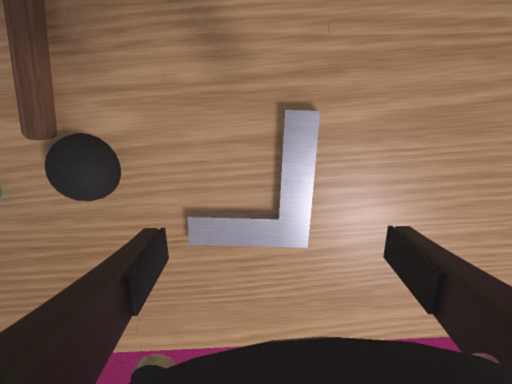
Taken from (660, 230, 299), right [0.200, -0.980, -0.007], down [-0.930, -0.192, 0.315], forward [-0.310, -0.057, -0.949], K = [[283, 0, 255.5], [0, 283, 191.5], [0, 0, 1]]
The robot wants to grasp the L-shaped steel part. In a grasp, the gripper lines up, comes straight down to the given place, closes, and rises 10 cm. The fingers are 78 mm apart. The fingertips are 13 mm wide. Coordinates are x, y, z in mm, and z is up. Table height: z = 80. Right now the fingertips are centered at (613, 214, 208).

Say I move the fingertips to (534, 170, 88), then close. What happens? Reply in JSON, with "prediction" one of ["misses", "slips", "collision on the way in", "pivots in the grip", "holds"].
{"prediction": "misses"}

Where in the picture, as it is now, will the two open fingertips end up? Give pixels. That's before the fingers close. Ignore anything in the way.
(251, 264) and (342, 264)

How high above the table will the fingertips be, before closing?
8 mm

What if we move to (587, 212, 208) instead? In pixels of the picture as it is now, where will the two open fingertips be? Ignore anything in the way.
(166, 303) and (367, 301)

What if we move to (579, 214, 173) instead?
(181, 268) and (332, 267)
